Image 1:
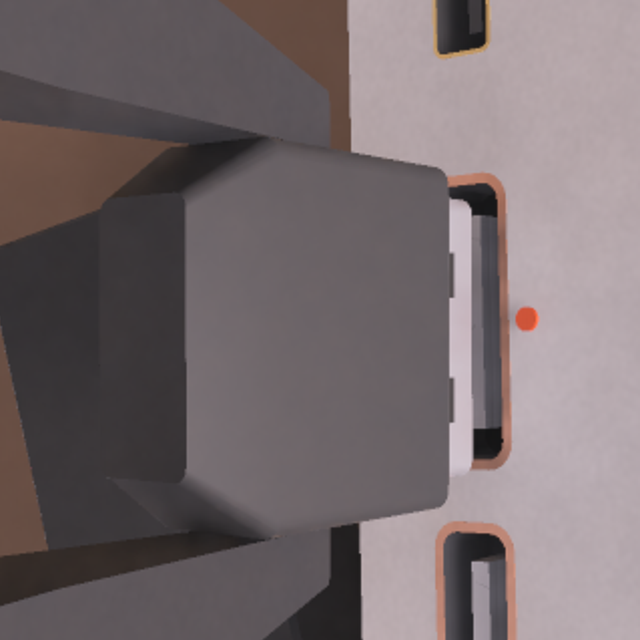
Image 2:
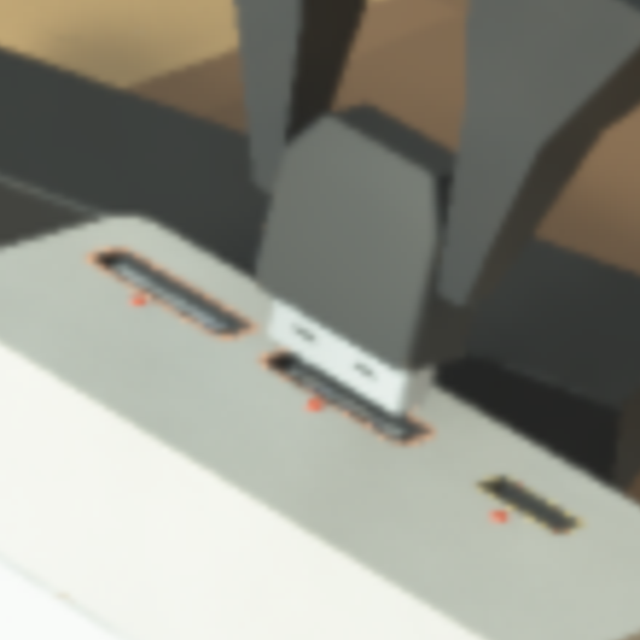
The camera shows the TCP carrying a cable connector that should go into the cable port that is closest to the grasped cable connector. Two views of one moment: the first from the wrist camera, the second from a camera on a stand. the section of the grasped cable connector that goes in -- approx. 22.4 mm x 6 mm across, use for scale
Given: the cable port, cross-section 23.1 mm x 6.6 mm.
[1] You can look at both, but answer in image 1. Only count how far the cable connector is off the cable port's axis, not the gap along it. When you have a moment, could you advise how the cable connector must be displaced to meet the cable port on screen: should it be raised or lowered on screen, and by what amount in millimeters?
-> Raised, 1 mm

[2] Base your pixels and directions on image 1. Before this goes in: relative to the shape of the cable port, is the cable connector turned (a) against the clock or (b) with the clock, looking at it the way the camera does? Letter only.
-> b
